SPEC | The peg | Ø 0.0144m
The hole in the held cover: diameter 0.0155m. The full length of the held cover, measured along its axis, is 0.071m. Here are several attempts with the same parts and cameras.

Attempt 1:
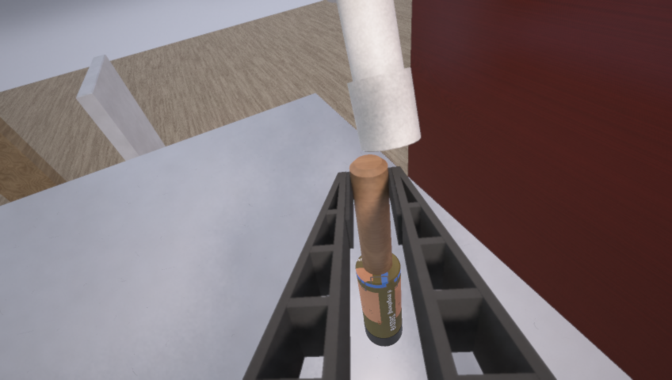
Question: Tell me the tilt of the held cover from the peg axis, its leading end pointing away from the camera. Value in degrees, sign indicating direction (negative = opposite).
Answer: -18

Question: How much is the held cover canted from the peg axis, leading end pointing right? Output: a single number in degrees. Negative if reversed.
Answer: 7

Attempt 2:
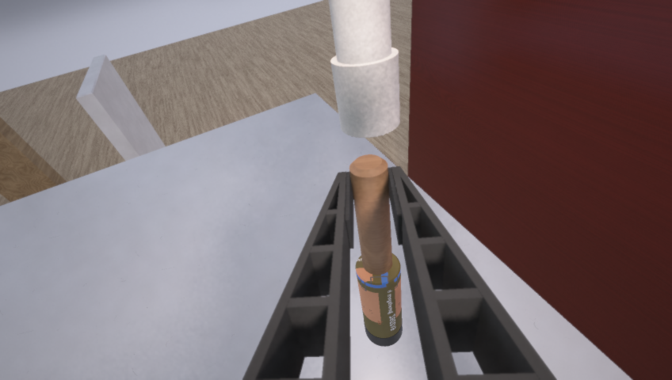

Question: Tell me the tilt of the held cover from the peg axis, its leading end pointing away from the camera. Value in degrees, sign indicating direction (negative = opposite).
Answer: 0

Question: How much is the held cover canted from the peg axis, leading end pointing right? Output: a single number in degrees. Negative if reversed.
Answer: 0

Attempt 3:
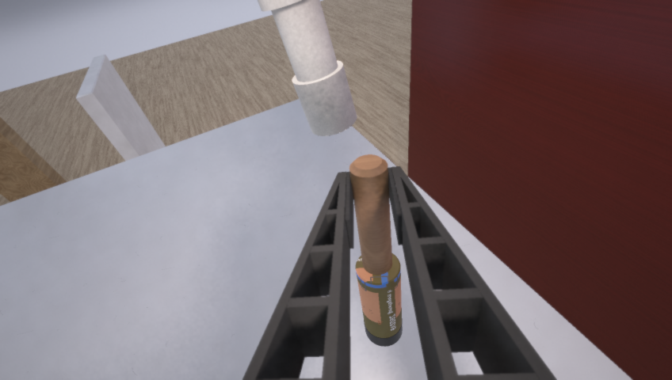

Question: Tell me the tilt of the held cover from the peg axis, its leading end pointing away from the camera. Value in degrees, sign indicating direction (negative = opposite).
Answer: 3

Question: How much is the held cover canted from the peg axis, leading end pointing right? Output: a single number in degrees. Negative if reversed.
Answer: 8

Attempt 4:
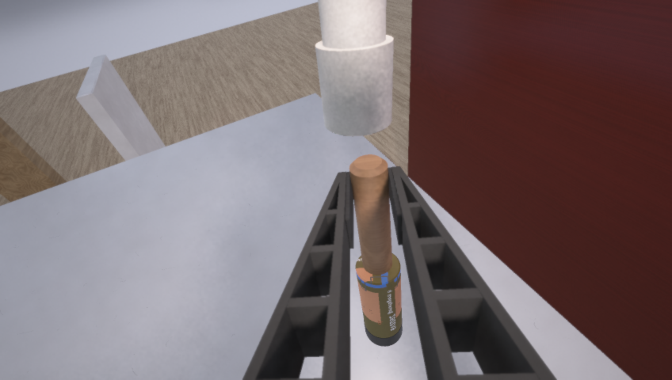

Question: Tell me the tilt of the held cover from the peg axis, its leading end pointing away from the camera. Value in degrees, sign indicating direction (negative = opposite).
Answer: -1

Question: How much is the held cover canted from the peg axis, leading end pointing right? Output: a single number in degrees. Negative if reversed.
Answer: -3

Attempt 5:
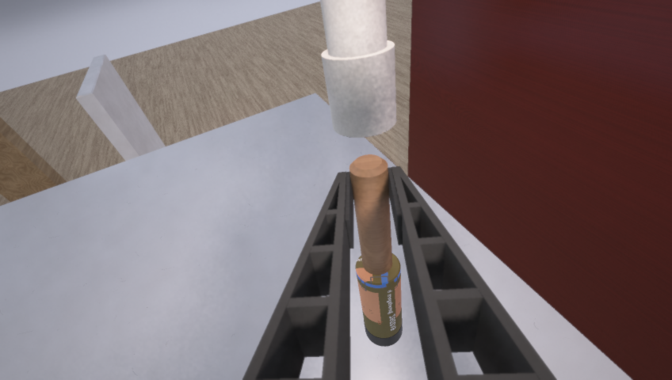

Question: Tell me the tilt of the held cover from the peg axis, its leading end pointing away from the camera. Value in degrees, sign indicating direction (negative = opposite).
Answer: 0

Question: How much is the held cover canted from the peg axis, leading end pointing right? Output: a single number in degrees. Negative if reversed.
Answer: 0

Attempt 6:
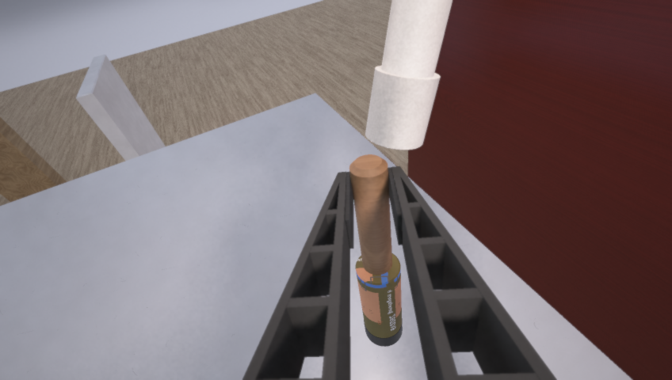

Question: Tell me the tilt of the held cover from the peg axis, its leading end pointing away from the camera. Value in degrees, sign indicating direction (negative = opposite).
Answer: -6

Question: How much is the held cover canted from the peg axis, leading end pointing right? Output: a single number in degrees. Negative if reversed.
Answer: -13

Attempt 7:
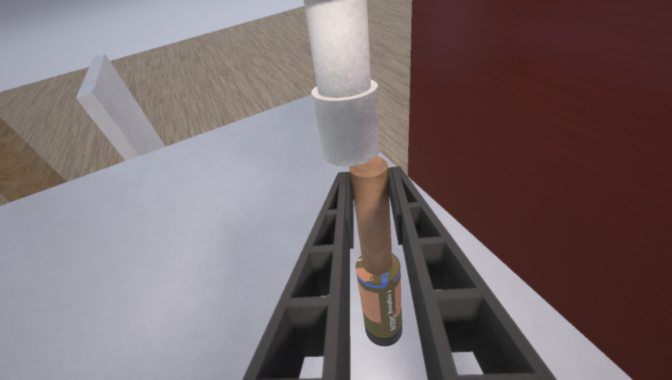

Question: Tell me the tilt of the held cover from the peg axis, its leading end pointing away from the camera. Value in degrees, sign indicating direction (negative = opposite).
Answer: -1

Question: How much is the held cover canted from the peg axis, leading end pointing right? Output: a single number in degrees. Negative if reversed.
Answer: -1

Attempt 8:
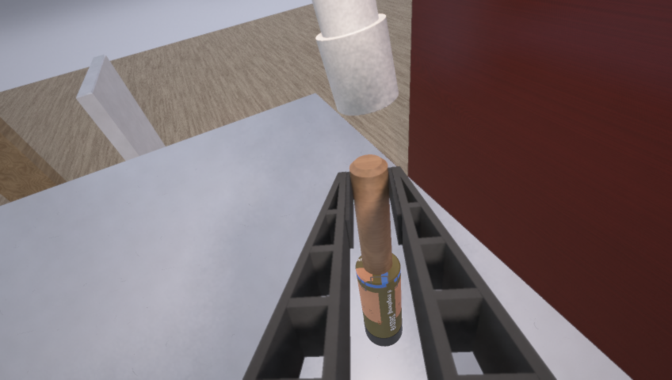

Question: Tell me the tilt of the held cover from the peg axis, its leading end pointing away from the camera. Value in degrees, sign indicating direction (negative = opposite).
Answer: 2

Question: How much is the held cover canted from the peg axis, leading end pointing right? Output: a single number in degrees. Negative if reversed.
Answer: 8
